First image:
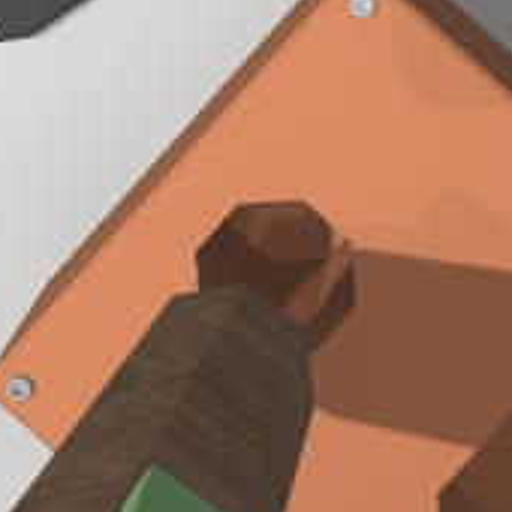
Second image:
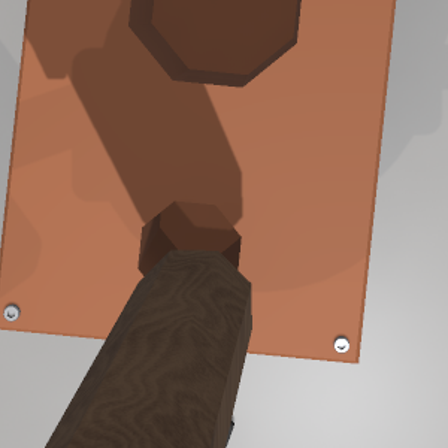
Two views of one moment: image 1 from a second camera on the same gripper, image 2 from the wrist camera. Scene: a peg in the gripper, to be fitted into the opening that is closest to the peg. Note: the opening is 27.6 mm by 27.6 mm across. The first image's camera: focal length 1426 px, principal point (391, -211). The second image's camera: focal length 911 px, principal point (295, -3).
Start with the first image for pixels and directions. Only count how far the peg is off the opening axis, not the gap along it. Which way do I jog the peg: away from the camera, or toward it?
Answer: toward
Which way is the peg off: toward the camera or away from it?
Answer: Away from the camera, 3.3 mm.
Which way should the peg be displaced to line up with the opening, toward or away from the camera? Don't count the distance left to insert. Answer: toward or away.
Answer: toward
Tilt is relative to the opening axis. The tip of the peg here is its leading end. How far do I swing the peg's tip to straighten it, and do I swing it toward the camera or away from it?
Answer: 6°, toward the camera
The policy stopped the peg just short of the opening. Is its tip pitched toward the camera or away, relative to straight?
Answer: Its tip is pitched away from the camera.
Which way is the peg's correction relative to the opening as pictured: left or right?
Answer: Right
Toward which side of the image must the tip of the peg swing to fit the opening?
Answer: Left
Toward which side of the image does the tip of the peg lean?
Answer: Right
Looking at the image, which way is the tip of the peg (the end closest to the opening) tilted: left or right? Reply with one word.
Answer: right
